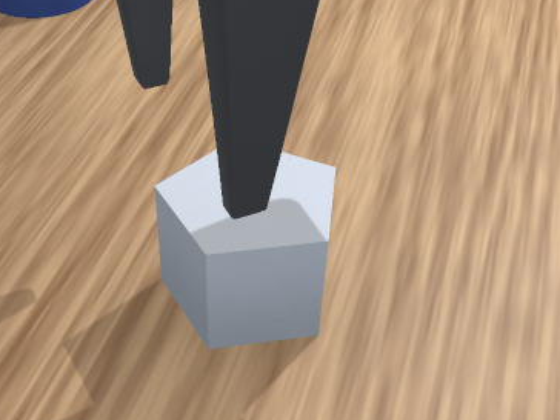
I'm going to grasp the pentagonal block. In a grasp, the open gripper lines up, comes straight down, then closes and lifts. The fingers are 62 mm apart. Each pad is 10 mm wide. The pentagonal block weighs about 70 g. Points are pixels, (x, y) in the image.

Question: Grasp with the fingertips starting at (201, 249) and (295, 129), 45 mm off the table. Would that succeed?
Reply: No.
